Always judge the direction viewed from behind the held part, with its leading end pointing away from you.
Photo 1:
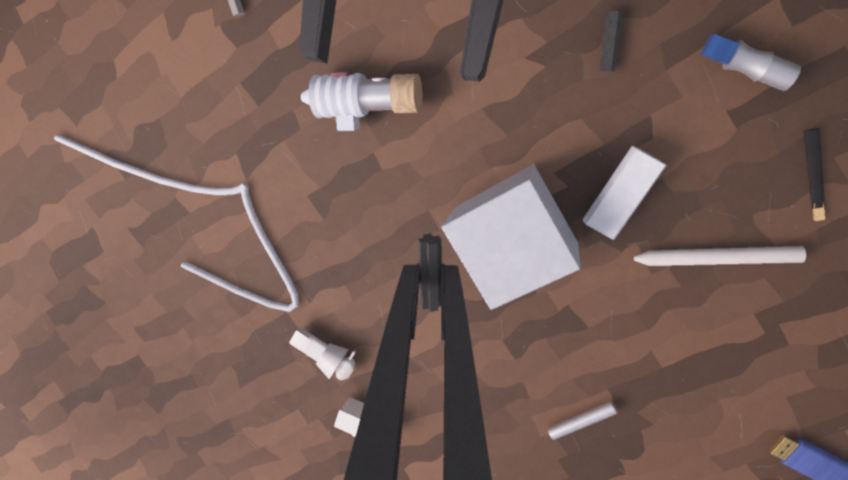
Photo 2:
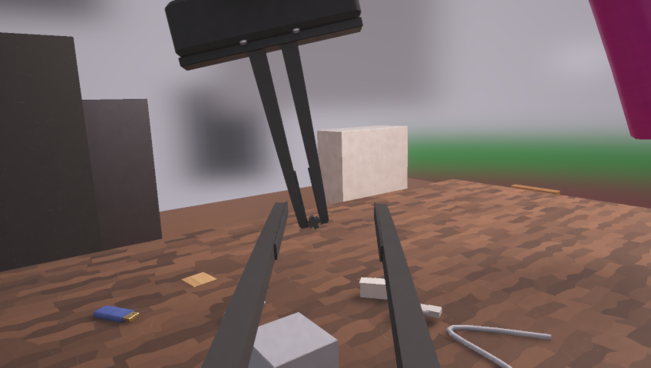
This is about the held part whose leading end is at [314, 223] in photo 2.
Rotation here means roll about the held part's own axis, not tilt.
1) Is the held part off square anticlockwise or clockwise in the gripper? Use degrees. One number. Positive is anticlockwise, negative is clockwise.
-18

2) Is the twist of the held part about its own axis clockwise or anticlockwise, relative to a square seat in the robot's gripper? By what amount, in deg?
18° clockwise
